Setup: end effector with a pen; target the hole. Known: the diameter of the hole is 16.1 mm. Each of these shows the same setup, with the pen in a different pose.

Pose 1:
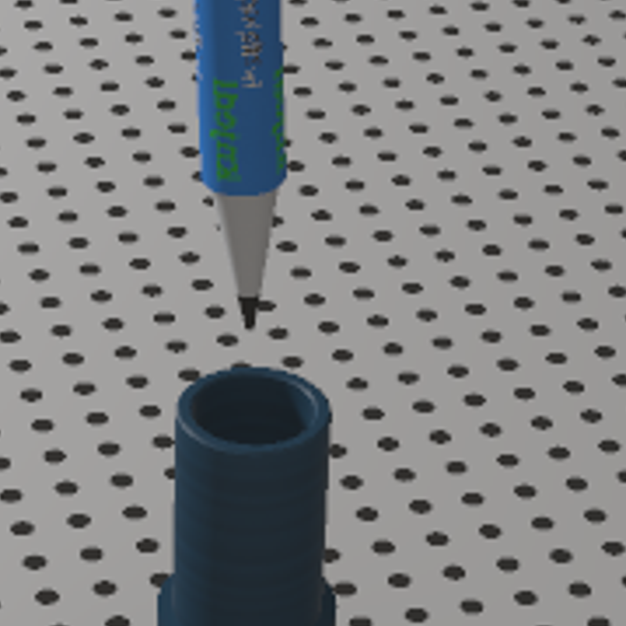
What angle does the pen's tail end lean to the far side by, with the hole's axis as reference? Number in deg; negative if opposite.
+2

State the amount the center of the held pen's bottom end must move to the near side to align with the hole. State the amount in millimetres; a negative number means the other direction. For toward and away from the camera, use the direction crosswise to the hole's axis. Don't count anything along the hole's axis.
-4

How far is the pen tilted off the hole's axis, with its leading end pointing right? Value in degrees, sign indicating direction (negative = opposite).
+4
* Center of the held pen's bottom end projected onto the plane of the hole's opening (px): (246, 424)
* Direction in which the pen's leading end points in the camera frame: [-0.03, 0.86, 0.51]

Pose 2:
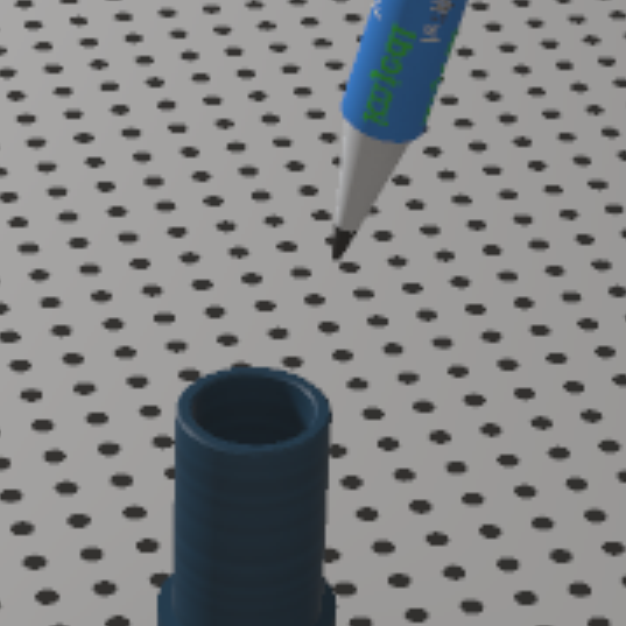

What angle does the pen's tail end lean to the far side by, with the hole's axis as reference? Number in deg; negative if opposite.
-4

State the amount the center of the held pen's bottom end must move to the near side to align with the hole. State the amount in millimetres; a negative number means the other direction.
-8

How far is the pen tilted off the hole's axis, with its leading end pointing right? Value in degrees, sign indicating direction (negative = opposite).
-12
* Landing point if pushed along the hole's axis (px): (326, 444)
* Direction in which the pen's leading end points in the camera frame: [-0.31, 0.77, 0.56]

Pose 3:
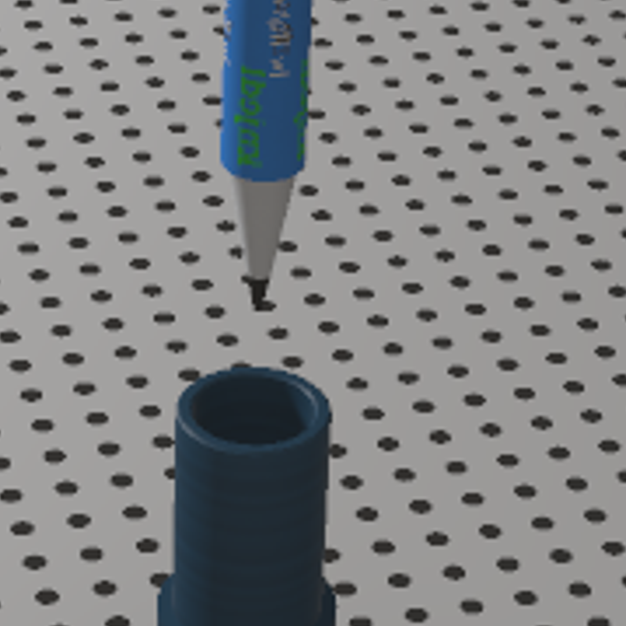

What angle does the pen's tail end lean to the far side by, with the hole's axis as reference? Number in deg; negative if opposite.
0

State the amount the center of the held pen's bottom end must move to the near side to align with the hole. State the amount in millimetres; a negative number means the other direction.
0

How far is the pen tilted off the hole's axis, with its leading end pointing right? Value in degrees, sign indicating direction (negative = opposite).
0
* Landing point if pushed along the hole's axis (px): (254, 408)
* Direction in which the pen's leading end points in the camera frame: [-0.09, 0.84, 0.54]

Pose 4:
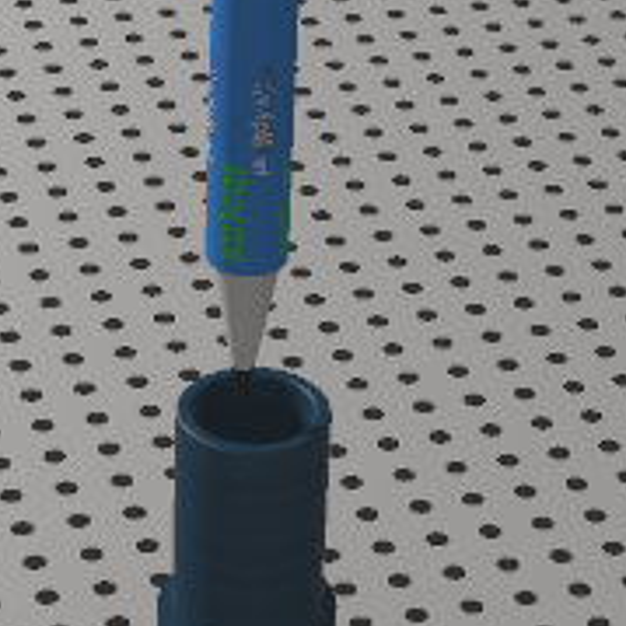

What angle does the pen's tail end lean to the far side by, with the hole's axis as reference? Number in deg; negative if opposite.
0

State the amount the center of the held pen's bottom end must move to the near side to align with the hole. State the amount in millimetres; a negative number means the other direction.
0

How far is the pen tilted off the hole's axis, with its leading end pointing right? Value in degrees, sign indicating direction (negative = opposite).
0
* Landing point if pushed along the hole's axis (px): (241, 408)
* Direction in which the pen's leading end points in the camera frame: [-0.09, 0.84, 0.54]

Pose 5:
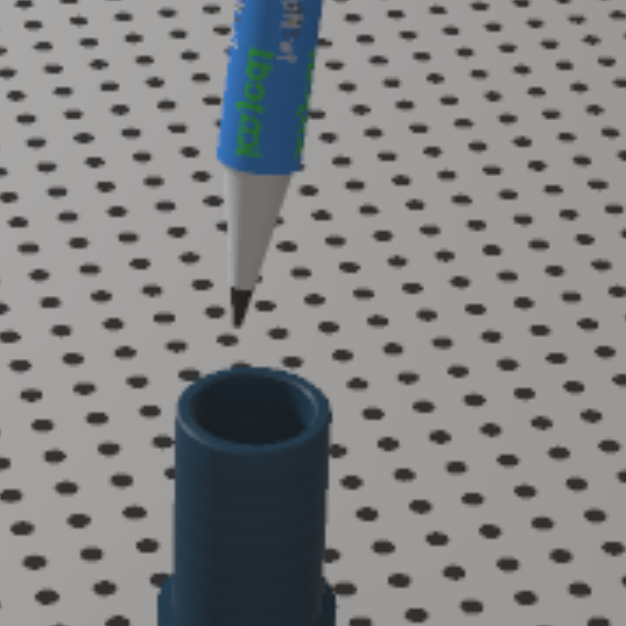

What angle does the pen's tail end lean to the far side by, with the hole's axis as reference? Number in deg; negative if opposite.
+13

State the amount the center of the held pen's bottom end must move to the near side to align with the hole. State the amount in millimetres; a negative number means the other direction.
-5

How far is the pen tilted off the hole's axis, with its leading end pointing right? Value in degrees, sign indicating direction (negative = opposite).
-5
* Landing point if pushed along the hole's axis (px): (234, 429)
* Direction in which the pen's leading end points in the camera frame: [-0.16, 0.93, 0.33]

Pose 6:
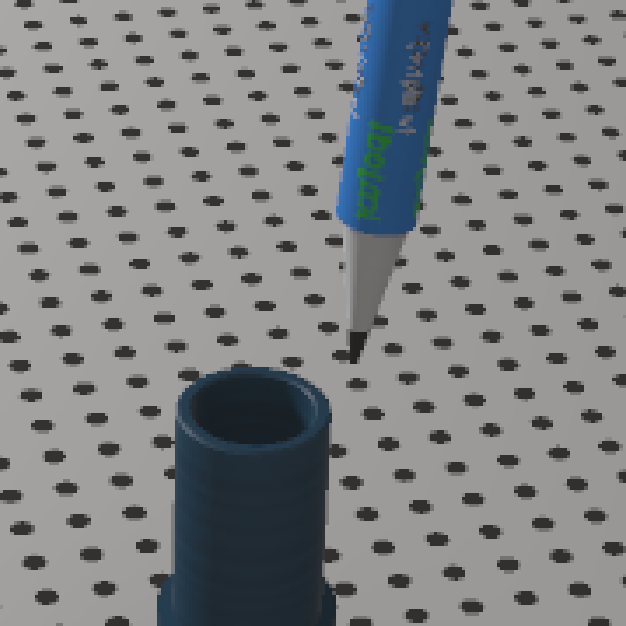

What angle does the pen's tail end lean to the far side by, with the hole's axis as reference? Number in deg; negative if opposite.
+3

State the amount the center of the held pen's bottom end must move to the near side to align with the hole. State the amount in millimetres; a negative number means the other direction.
+6

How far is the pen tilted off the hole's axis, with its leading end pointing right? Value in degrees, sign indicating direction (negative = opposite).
-5
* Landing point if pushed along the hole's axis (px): (352, 387)
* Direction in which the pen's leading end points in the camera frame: [-0.18, 0.86, 0.48]

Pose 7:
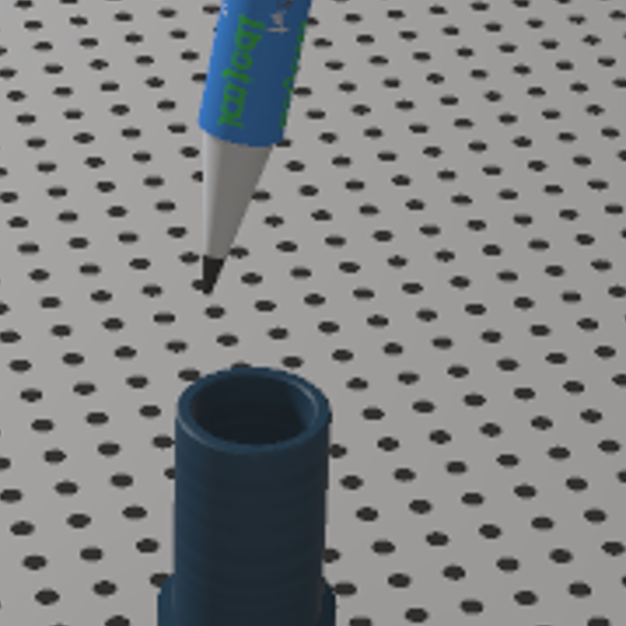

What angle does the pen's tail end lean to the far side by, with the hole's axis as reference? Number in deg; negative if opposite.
+9

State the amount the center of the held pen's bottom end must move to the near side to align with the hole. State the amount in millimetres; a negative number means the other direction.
-11

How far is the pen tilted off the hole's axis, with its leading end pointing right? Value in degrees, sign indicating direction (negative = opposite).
-9
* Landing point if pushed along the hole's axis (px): (202, 455)
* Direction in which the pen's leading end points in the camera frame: [-0.23, 0.90, 0.37]

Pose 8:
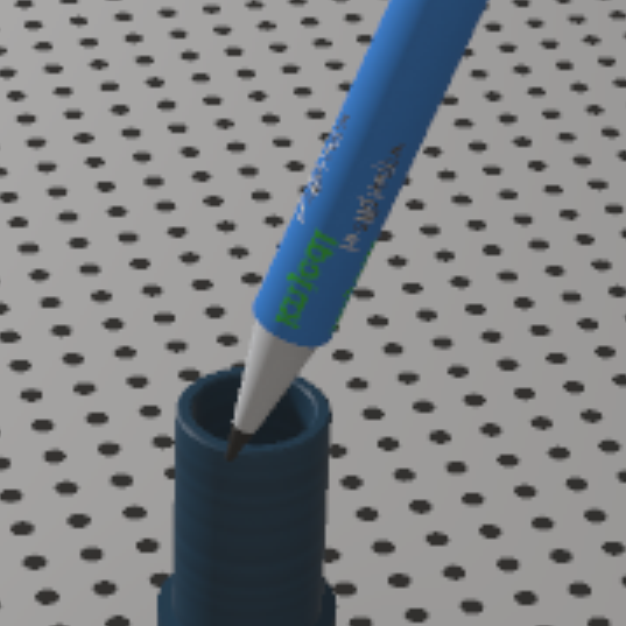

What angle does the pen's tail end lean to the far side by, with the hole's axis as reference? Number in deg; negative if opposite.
+1

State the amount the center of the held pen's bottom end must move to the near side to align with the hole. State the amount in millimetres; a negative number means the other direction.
-14

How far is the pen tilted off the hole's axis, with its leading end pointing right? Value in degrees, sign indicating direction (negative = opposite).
-19
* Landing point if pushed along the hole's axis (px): (228, 470)
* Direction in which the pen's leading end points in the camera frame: [-0.41, 0.79, 0.45]
